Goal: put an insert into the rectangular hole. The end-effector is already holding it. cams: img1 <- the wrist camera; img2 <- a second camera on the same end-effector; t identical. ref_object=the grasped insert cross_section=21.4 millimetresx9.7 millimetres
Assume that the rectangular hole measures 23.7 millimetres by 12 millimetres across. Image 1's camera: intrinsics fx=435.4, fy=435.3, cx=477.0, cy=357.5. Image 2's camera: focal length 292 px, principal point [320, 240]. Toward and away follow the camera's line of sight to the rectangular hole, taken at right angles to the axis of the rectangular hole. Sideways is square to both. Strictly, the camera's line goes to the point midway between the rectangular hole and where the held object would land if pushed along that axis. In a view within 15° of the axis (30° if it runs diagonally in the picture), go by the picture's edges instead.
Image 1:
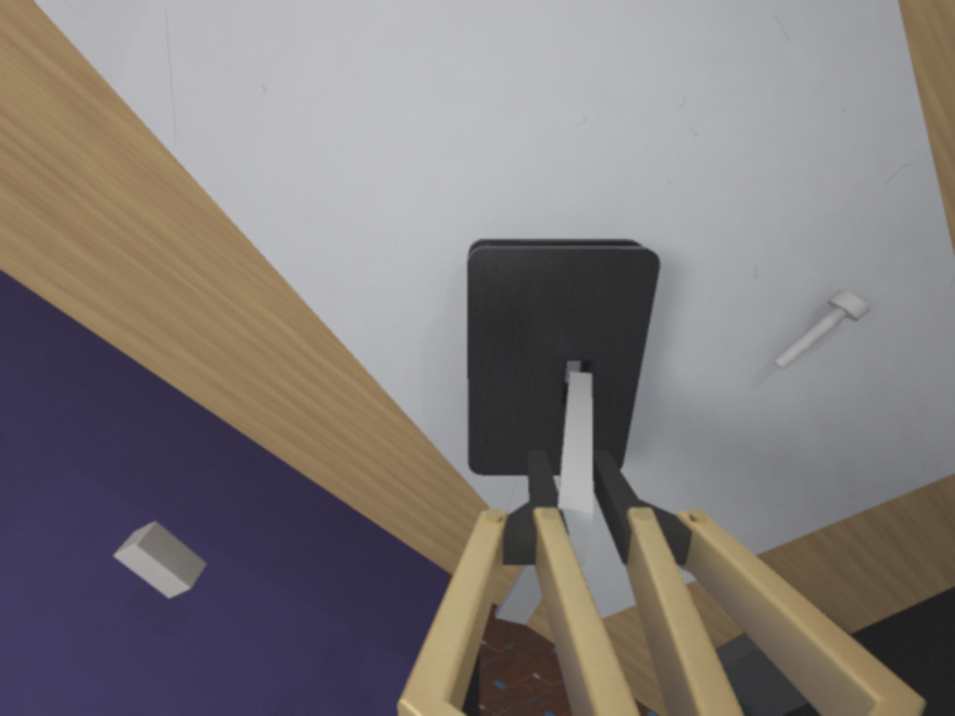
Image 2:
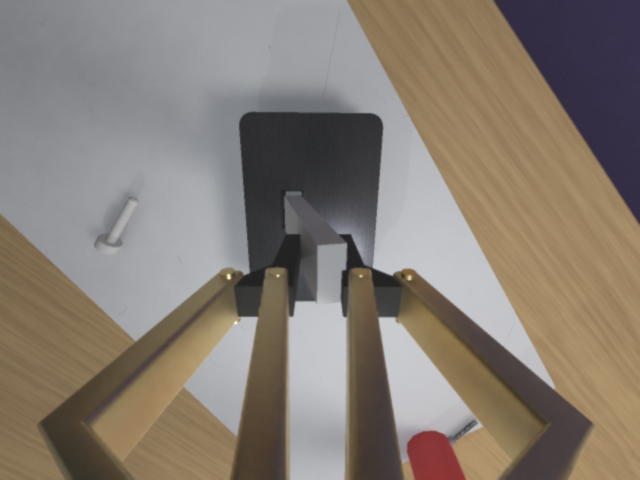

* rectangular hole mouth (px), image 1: [577, 383]
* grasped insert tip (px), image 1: [578, 392]
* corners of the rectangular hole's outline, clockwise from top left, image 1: [567, 362], [592, 362], [587, 404], [563, 404]
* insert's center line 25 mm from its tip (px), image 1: [577, 421]
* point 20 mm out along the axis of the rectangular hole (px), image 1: [587, 405]
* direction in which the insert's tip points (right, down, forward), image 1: [0.23, -0.41, 0.88]
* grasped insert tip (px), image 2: [292, 212]
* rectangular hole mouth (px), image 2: [292, 210]
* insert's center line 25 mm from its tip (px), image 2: [299, 223]
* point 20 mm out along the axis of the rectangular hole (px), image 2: [288, 218]
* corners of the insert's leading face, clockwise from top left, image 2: [284, 195], [300, 195], [301, 229], [285, 230]
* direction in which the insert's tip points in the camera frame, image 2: [-0.23, -0.32, 0.92]
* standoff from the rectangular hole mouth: 8.2 mm
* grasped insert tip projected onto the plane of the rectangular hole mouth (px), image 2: [293, 209]
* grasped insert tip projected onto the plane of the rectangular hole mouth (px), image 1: [575, 384]

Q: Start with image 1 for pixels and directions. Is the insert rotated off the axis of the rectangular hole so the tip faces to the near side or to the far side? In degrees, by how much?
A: 6° to the far side

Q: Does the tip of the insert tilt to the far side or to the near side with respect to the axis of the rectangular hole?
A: far side

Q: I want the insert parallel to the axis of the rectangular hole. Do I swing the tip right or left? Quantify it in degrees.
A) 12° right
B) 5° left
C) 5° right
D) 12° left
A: D

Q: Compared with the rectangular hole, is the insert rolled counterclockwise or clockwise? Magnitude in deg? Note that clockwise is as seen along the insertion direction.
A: 0°
